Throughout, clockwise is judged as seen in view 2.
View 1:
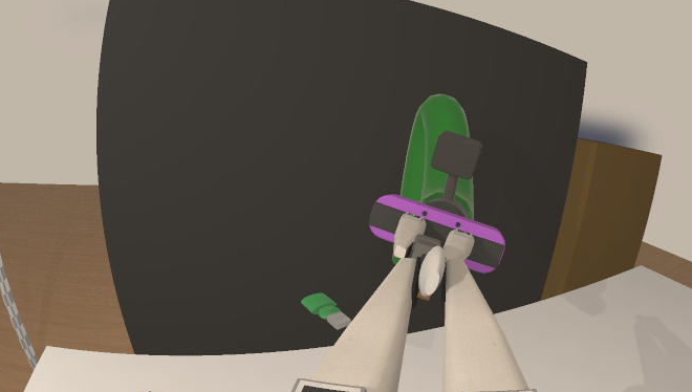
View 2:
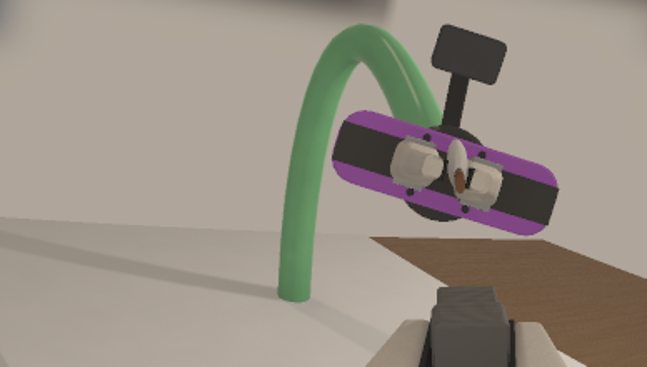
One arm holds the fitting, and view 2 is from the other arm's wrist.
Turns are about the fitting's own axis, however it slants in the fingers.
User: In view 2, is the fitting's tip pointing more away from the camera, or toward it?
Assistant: Toward

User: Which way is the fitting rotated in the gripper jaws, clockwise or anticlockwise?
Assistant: Anticlockwise
